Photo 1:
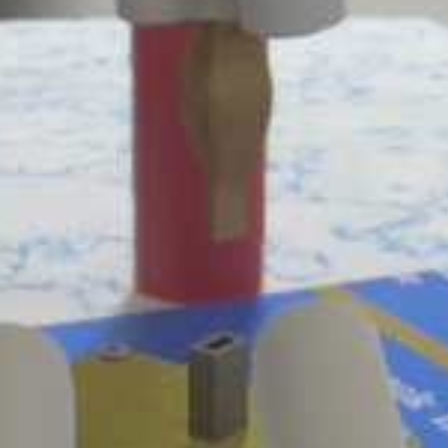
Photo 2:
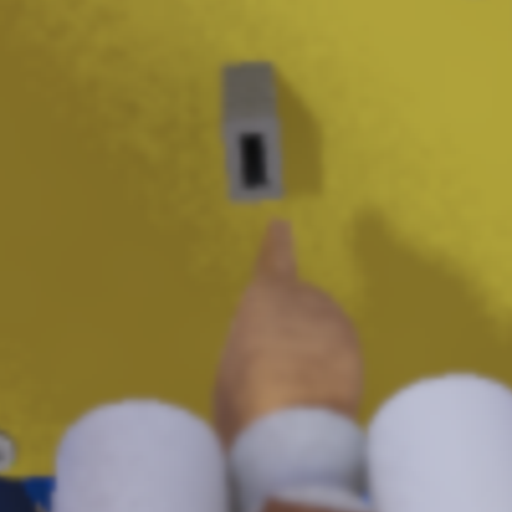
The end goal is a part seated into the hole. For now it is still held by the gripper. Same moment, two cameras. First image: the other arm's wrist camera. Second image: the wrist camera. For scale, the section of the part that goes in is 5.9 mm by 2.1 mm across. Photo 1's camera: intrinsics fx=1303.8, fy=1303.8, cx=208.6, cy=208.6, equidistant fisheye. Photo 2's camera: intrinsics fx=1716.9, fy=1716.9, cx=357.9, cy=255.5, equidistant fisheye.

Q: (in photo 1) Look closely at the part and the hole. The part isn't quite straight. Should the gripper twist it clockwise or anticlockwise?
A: anticlockwise
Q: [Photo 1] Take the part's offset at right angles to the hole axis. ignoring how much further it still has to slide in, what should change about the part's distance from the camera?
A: make it farther
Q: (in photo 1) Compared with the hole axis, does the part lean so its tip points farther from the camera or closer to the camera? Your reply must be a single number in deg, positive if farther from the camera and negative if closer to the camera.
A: 2.9
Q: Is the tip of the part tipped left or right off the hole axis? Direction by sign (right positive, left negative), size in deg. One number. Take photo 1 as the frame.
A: 1.2
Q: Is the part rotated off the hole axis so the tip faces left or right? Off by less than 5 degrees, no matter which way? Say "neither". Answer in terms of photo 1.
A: neither
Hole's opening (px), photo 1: (219, 343)
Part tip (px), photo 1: (227, 237)
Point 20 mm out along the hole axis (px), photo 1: (220, 228)
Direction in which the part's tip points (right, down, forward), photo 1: [0.01, 0.95, 0.30]
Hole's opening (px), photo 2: (253, 161)
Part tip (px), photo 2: (272, 243)
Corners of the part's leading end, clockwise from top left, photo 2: (270, 215), (291, 220), (274, 270), (253, 265)
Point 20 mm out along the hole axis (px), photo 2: (258, 249)
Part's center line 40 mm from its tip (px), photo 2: (298, 506)
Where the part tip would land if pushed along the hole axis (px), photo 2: (266, 160)
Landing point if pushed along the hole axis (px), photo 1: (225, 345)
